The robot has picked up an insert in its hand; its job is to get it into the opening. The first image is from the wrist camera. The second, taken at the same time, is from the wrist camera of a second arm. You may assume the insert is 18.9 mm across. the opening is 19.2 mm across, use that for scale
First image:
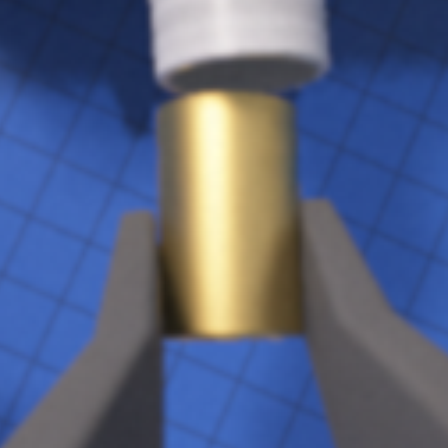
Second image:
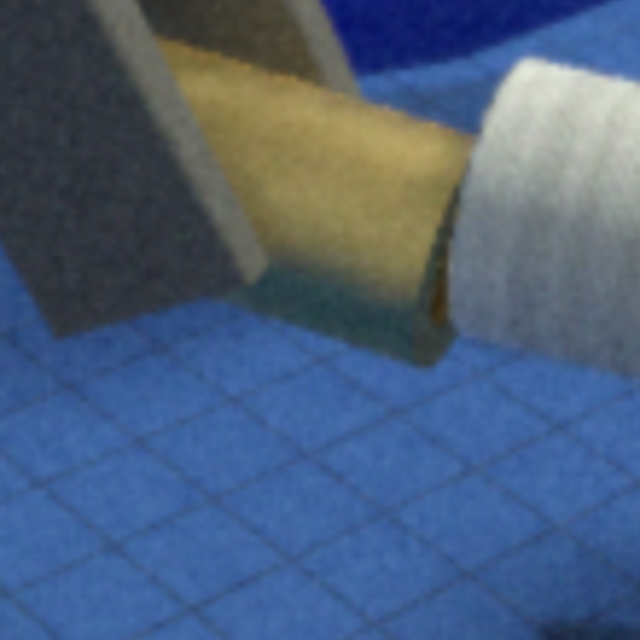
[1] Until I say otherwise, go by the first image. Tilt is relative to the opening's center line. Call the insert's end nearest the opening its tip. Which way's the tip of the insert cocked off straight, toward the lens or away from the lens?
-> Away
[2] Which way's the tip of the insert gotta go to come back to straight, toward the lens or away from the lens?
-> Toward
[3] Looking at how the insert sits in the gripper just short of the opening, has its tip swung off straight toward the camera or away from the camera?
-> Its tip has swung 2.9° away from the camera.
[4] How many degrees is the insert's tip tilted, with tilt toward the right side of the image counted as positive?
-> 2.5°
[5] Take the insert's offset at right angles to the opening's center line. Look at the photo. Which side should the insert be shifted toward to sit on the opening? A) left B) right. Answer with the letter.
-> B
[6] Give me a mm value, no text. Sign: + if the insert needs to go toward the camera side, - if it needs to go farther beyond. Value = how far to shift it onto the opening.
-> 7
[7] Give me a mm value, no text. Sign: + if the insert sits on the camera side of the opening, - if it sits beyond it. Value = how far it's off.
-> -7
